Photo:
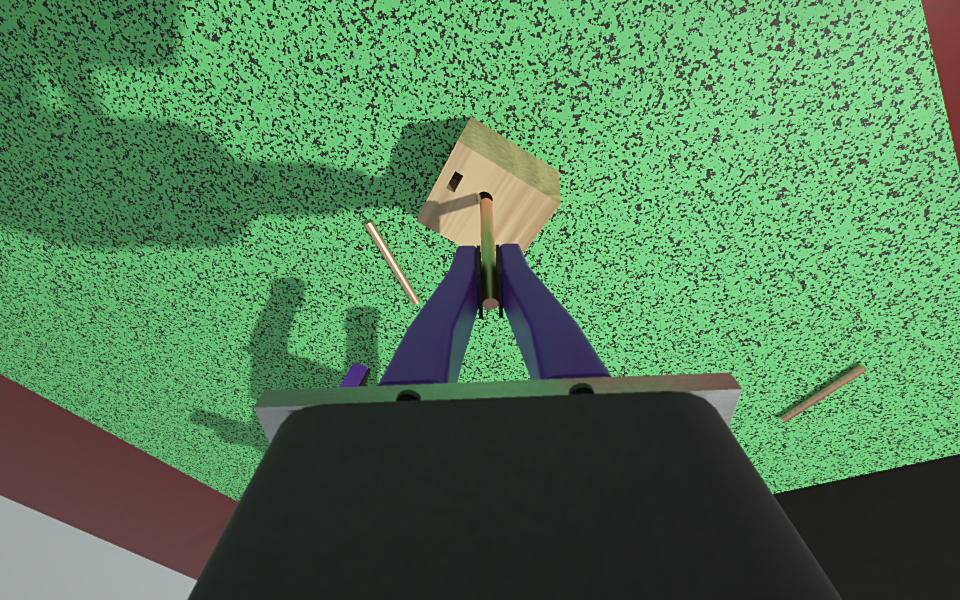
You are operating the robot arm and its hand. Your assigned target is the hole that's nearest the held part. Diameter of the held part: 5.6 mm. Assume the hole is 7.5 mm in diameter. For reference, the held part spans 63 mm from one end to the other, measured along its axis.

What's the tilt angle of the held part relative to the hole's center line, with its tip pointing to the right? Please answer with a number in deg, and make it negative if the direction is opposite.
-10
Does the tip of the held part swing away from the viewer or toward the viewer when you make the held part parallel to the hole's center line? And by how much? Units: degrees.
5° away
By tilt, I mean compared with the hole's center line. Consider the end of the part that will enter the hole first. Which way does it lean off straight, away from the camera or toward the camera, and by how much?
Toward the camera, 5°
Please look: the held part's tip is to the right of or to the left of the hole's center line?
right
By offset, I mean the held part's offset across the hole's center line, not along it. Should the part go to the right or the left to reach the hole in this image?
The left
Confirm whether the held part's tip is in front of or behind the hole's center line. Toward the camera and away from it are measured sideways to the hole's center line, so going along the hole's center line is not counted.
in front
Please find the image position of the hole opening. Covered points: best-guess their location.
(484, 199)
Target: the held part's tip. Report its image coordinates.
(486, 203)
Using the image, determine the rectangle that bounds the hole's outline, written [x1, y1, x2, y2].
[476, 191, 492, 206]
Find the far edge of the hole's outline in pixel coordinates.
(482, 206)
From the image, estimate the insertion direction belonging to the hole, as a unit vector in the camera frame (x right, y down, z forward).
[0.13, -0.60, 0.79]
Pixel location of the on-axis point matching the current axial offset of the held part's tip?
(482, 205)
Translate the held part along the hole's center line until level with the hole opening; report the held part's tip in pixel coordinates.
(487, 197)
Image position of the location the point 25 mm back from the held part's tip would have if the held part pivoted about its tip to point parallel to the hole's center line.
(478, 230)
